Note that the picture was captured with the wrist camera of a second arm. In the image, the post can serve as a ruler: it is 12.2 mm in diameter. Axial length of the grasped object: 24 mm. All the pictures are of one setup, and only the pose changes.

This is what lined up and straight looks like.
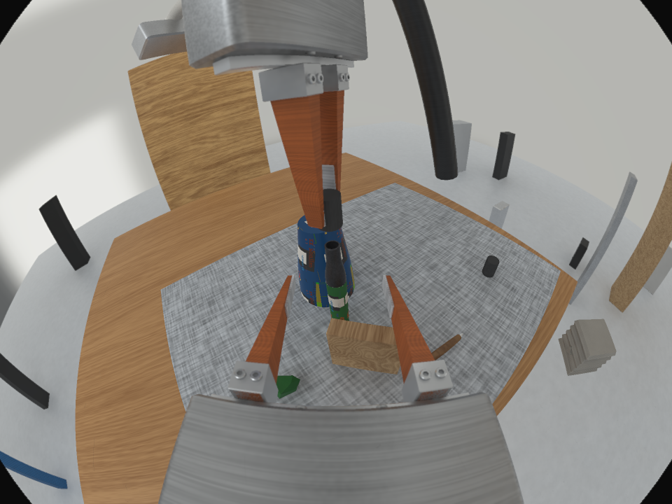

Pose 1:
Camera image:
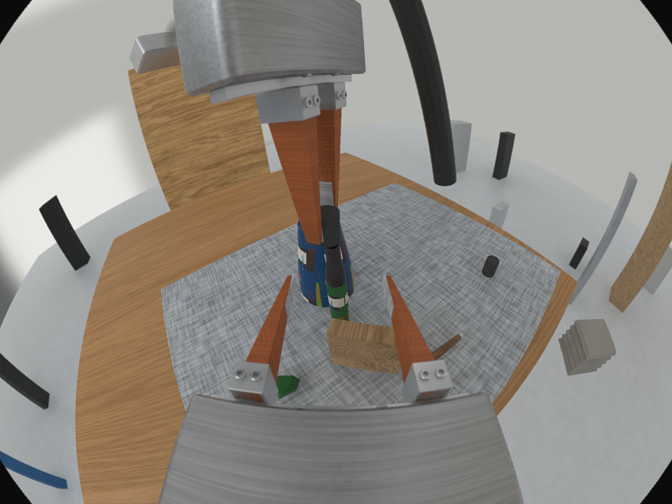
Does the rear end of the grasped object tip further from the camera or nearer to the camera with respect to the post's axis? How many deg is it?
0°
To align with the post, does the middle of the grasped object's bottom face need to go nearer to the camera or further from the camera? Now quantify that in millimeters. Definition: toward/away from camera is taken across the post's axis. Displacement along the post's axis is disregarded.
2.3 mm further
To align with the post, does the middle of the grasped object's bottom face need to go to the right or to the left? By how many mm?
3.2 mm right
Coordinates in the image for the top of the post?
[332, 244]
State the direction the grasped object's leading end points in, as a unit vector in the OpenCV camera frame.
[0.02, 0.77, 0.63]

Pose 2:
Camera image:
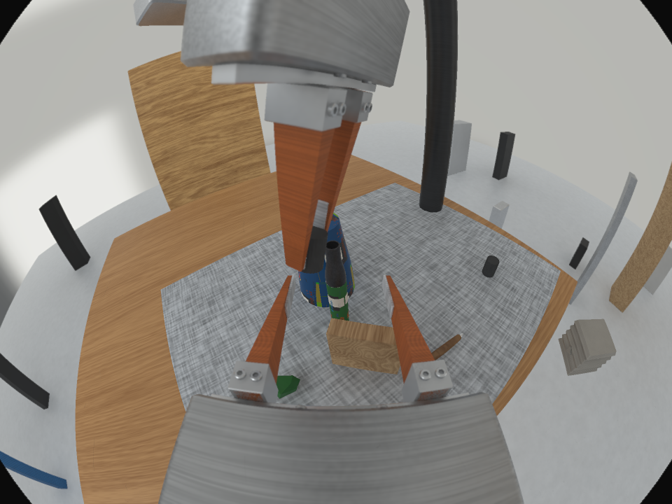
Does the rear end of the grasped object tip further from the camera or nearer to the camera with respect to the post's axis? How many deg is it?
9° further
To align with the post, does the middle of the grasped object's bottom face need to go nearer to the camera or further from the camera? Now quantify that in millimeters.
29.5 mm further
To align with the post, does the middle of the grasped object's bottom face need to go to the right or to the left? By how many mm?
18.6 mm right
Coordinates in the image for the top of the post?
[332, 244]
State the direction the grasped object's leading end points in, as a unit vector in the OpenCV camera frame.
[-0.15, 0.86, 0.48]

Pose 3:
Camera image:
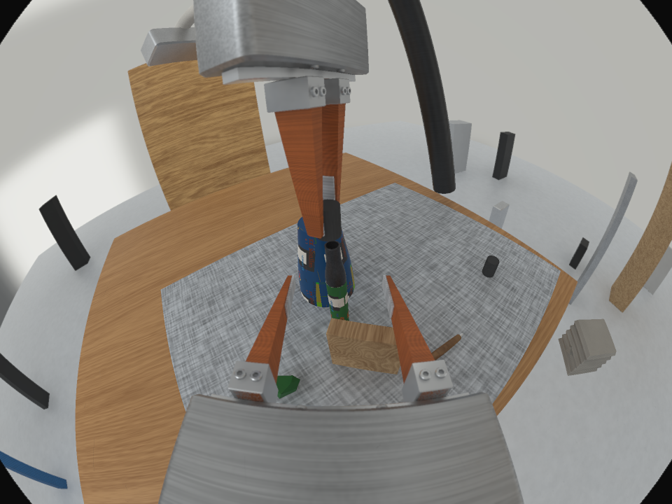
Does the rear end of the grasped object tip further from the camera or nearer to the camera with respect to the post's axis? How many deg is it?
3° further
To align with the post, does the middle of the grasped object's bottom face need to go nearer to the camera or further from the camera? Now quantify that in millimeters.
1.1 mm further
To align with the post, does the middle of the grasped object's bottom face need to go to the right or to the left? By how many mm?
1.6 mm right
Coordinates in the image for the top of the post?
[332, 244]
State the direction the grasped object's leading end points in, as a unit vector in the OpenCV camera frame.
[0.06, 0.80, 0.59]

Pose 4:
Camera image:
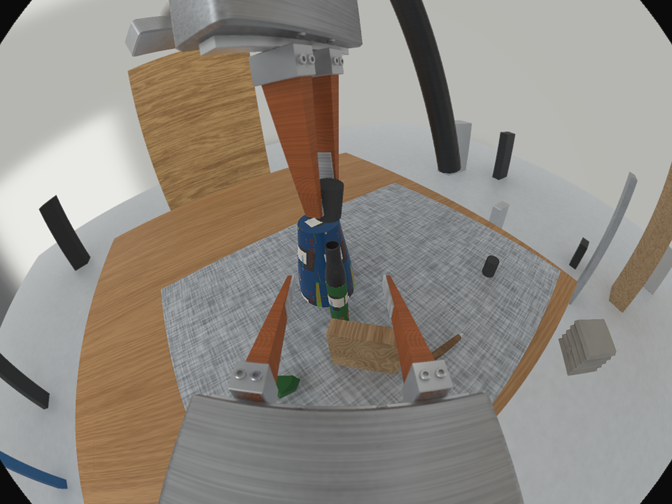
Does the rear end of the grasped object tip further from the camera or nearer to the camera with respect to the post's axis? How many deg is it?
2° nearer
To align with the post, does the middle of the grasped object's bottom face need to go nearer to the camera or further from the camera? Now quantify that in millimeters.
3.0 mm further
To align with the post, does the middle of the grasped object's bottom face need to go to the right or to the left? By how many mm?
1.0 mm right
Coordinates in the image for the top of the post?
[332, 244]
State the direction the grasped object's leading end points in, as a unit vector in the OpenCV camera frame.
[-0.06, 0.75, 0.66]

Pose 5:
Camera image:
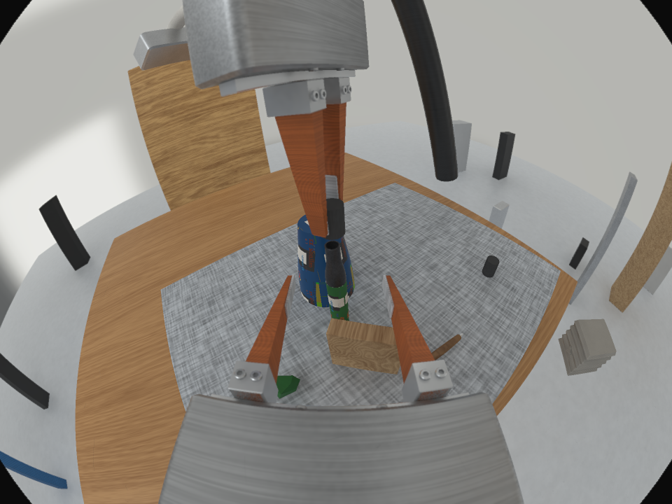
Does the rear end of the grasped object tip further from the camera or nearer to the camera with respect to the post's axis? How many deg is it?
1° further
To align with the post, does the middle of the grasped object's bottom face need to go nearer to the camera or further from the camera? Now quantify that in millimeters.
1.5 mm nearer
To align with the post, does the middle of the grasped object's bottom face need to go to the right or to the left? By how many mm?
1.4 mm left
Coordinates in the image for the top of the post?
[332, 244]
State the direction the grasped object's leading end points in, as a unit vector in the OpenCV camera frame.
[0.06, 0.78, 0.62]

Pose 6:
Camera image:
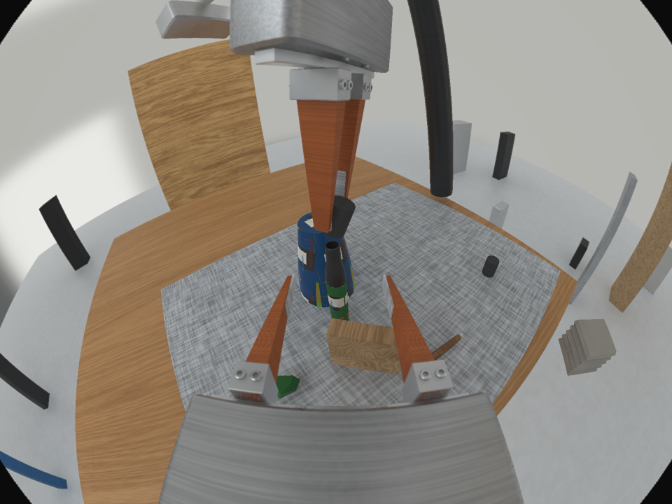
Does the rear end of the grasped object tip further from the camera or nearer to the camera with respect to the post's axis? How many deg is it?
3° nearer
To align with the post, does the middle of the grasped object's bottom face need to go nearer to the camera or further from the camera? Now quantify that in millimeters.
0.7 mm further
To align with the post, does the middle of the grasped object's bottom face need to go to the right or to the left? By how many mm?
1.3 mm left
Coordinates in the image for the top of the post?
[332, 244]
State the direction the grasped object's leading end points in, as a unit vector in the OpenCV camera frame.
[-0.30, 0.72, 0.62]

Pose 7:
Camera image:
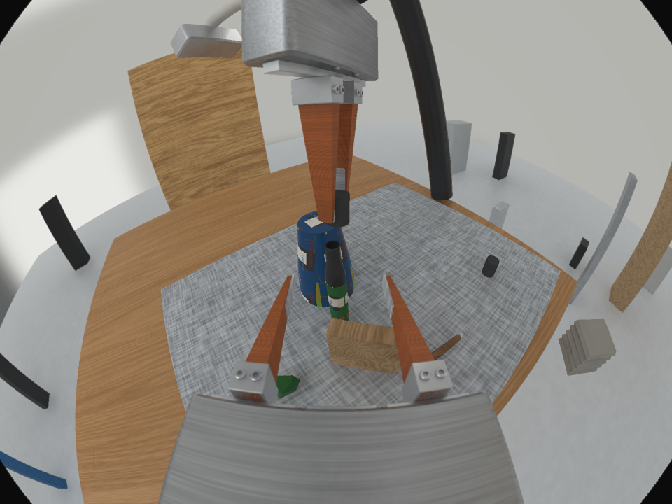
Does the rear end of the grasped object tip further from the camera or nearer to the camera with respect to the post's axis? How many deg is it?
6° further
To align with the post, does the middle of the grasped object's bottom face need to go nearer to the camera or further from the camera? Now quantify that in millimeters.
16.7 mm nearer
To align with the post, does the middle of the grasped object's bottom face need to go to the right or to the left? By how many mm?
6.1 mm left
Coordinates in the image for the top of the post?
[332, 244]
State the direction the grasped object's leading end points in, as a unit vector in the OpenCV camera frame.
[0.02, 0.83, 0.56]
